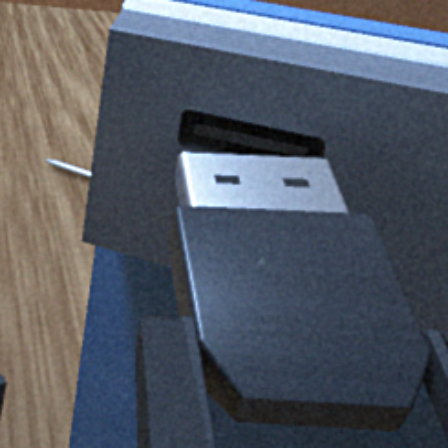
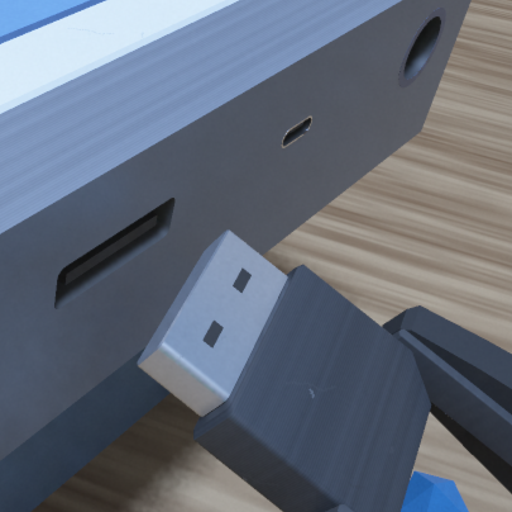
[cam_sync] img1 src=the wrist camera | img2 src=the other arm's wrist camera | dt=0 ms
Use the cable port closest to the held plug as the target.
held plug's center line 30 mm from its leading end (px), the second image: [357, 433]
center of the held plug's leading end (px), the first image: [249, 168]
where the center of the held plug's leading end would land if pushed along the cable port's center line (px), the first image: [248, 140]

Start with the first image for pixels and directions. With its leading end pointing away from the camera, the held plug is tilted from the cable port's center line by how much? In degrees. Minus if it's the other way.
-28.2

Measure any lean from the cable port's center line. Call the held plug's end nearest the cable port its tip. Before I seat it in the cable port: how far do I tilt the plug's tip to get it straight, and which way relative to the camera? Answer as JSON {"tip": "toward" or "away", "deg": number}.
{"tip": "away", "deg": 28.2}

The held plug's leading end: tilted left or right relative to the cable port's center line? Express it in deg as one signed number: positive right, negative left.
-11.5

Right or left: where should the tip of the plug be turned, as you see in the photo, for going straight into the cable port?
right
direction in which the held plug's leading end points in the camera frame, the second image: [-0.78, -0.62, 0.01]
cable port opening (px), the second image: [117, 251]
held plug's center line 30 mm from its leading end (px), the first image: [303, 354]
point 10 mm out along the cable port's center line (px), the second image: [173, 287]
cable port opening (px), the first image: [249, 142]

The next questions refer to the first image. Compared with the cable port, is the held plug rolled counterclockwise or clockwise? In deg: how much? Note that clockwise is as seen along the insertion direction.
counterclockwise, 1.4°
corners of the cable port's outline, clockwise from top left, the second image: [58, 271], [176, 194], [168, 234], [53, 312]
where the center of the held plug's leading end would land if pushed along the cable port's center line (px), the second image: [117, 250]
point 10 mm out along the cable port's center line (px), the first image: [250, 165]
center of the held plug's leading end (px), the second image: [183, 293]

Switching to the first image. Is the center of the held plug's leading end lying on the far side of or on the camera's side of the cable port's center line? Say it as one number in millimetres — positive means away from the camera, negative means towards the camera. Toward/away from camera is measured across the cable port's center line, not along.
0
